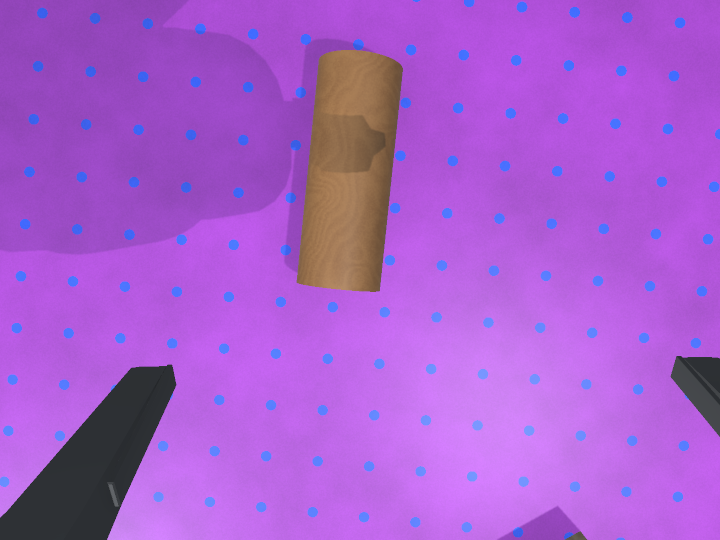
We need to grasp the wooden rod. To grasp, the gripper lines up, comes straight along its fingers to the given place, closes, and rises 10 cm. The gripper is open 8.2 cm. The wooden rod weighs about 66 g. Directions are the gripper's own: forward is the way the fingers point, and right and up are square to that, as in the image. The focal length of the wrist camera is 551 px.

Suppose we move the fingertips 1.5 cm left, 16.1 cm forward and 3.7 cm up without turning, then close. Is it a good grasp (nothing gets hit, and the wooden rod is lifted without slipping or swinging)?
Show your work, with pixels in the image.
Open fingertips: [241, 48] and [448, 44]
Their height above the table: 4.7 cm
Way in: clear.
Between the pads: nothing. They close 2.0 cm to the side of it.
Answer: No.
